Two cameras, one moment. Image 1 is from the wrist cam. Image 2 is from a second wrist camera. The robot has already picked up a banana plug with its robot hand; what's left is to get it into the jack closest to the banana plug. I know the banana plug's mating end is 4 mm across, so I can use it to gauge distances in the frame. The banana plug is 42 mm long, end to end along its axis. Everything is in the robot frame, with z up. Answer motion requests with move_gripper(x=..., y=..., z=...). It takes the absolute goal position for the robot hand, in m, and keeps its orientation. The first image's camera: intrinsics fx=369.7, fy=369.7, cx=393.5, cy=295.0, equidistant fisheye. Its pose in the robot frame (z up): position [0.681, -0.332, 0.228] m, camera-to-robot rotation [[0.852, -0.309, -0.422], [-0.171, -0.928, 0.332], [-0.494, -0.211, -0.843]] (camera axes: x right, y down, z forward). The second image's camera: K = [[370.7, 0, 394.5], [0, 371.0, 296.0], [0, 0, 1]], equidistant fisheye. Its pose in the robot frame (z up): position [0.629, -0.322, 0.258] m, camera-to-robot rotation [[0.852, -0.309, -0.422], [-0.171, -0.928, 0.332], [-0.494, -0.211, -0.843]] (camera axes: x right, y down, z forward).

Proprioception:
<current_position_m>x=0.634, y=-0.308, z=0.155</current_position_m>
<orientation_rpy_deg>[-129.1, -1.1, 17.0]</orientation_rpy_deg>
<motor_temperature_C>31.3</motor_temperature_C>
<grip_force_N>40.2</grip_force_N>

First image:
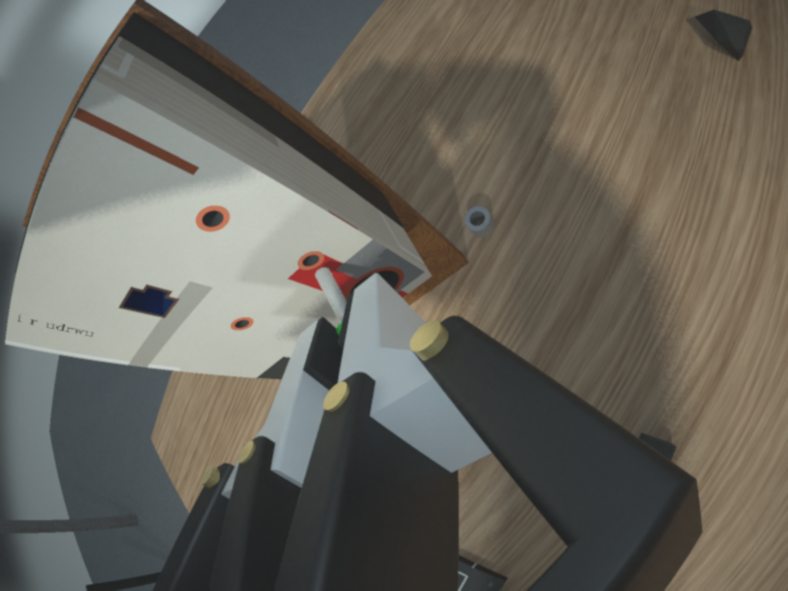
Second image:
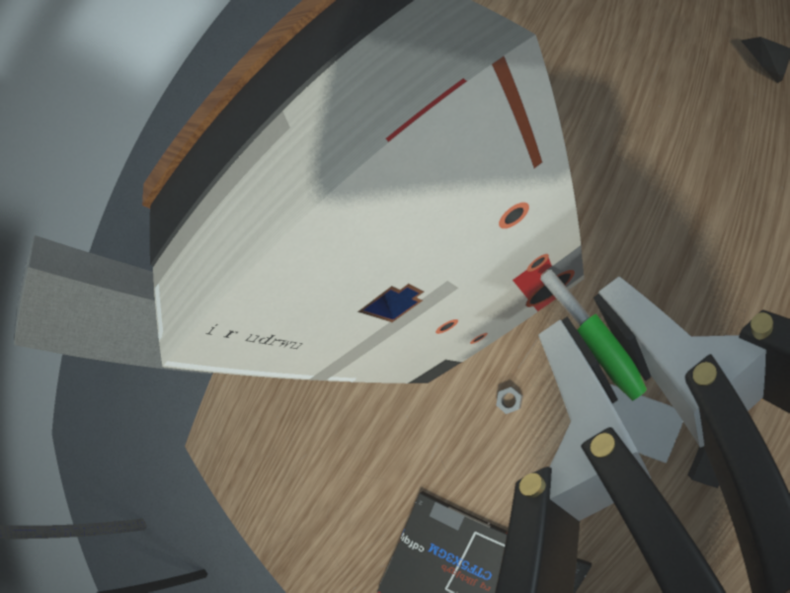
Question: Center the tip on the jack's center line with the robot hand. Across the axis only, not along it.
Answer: move_gripper(x=0.634, y=-0.308, z=0.158)
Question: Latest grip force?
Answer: 40.2 N
